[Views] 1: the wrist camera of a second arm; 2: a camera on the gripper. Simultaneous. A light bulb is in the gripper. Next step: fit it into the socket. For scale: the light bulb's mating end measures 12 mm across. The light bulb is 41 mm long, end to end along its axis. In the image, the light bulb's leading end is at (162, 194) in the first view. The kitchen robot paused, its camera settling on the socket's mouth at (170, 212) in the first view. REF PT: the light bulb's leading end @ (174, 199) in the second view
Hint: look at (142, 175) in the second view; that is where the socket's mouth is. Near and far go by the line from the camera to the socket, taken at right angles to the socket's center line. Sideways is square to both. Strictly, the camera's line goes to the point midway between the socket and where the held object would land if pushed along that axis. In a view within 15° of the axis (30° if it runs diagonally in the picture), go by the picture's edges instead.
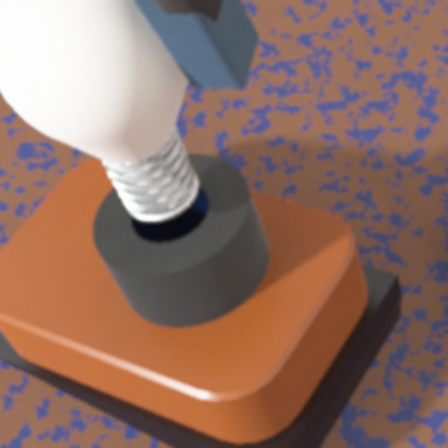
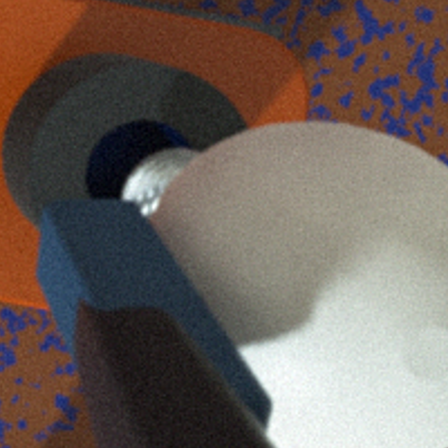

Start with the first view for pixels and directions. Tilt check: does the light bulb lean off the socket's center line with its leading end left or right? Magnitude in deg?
0°
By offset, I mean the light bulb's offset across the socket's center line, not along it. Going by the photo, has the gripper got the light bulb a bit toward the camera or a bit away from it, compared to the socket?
A bit toward the camera, 2.0 mm.
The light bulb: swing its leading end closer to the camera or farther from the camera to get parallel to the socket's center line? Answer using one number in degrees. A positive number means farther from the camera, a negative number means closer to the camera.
0
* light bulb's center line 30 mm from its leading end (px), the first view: (82, 23)
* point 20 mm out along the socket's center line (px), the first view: (122, 111)
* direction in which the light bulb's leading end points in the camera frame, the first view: [0.20, 0.51, 0.84]
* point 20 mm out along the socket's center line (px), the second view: (224, 224)
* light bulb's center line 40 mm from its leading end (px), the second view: (425, 350)
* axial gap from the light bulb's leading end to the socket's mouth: 5.5 mm
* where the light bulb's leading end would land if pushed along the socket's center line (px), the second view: (154, 188)
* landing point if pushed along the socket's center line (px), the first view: (174, 219)
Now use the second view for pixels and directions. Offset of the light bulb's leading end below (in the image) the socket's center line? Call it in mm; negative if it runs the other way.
0.5
